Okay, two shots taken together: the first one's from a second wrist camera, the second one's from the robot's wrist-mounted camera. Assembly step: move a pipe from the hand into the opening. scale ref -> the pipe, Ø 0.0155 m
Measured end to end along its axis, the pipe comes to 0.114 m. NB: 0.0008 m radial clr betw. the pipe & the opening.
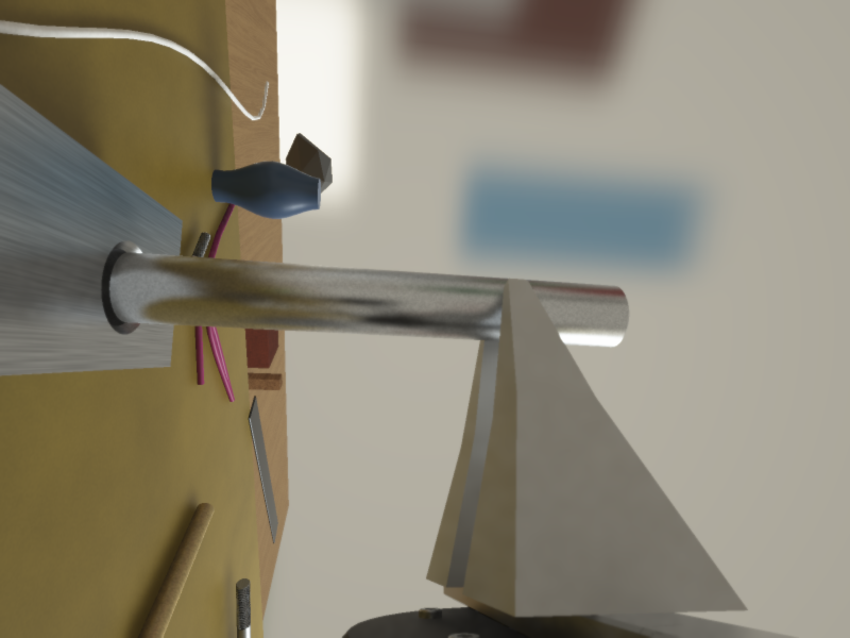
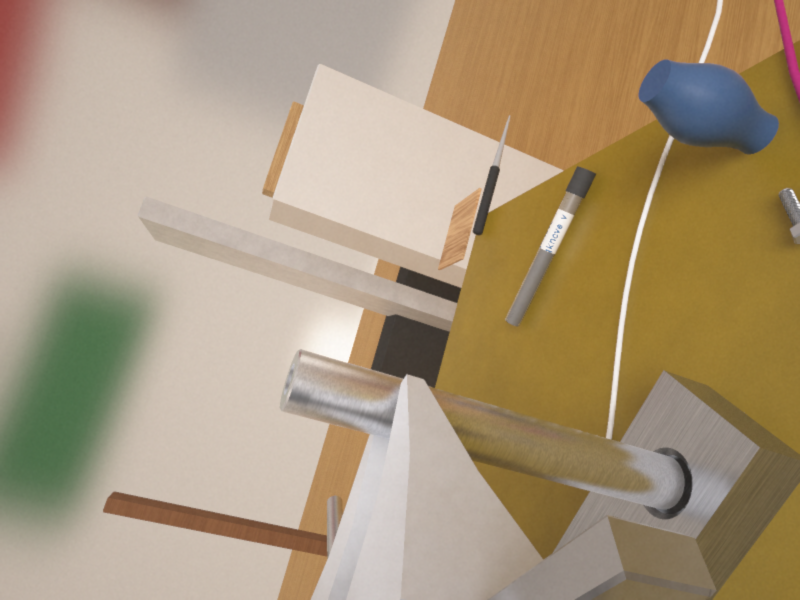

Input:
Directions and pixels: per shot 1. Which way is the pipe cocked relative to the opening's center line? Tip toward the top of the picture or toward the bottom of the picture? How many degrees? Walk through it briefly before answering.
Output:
Tip at (128, 287)
50 mm back along its center line: (356, 301)
If it were straight, that would be at (356, 299)
The difference has a component of 1.7 px toward the bottom of the picture
At about 4.25 px/mm, that's 1.7 / 4.25 = 0.4 mm
Its tail end leans asin(0.4 / 50) = 0° that way
So: 0°
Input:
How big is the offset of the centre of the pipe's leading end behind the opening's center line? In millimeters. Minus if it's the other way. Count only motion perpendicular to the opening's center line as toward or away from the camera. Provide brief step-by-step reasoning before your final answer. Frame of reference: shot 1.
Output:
Shot 1: tip at (128, 287), opening at (127, 287)
Shot 2: tip at (663, 482), opening at (663, 482)
Let g be the gap along the axis, d the offset away from shot 1's camera, and s the offset downward in shot 1
s ≈ -0.1 mm
In shot 1 it looks 0.2 mm out along the axis: 0.9 g + 0.43 d = 0.2
In shot 2 it looks -0.1 mm across the axis (down is positive): -0.93 d + 0.37 s = -0.1
Solving: g = 0.2 mm, d = 0.1 mm
So: 0.1
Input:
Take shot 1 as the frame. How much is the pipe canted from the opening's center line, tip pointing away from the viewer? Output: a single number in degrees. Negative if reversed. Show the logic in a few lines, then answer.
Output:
If it were straight, the pipe would be seen about 65° from end-on
It's seen about 65° from end-on
Its tail end leans 65 - 65 = 0°
So: 0
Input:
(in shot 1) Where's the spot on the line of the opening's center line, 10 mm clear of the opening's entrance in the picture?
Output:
(175, 290)
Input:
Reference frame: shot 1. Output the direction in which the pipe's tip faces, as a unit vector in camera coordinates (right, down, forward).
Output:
[-0.99, -0.06, -0.13]
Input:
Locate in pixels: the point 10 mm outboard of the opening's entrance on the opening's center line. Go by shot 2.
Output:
(636, 474)
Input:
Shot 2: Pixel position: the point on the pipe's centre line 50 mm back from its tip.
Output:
(518, 442)
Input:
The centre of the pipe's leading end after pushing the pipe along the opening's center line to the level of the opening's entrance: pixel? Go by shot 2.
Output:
(663, 482)
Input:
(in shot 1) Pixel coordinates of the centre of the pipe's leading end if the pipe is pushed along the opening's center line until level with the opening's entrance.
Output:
(127, 287)
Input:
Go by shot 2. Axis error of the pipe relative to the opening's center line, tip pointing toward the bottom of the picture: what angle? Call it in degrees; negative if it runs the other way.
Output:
0
